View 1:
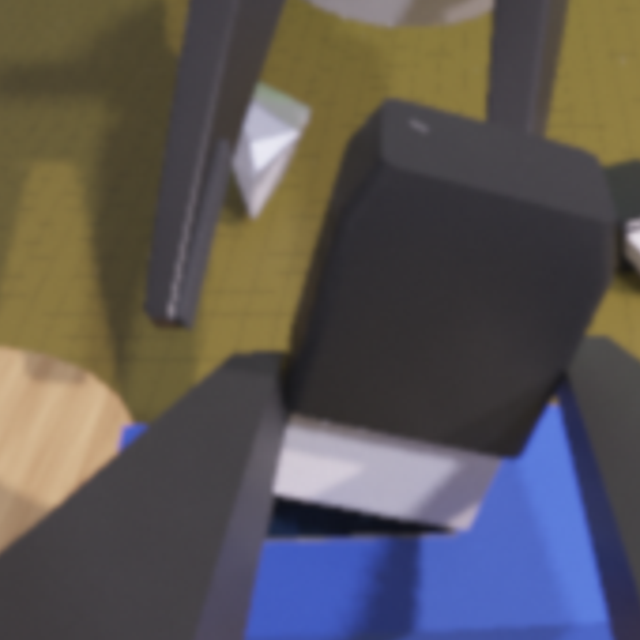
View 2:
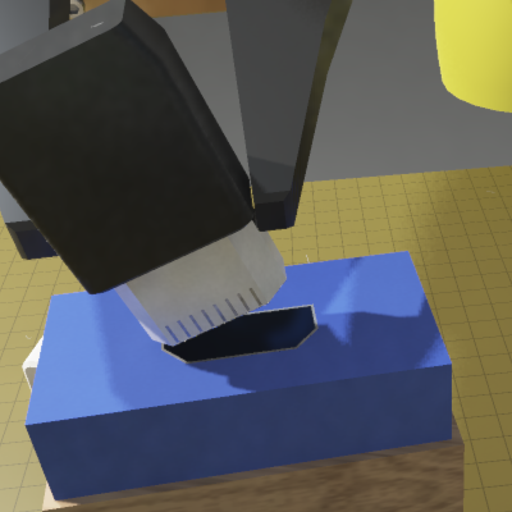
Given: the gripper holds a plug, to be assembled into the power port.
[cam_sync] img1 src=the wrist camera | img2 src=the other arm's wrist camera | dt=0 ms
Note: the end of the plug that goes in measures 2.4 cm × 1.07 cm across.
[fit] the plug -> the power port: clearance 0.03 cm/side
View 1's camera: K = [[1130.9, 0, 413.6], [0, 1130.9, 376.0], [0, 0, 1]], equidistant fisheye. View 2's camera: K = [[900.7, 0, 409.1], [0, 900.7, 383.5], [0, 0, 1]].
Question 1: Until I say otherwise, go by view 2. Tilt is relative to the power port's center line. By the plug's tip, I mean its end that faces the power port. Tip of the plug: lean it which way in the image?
Left

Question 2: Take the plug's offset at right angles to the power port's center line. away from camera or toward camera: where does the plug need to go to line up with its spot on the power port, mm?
toward camera, 1 mm

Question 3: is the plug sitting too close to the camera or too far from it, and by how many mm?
too far from the camera, 1 mm

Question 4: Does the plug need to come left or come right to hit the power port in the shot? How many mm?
Right, 2 mm

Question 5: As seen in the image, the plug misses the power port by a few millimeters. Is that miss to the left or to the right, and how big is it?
To the left, 2 mm
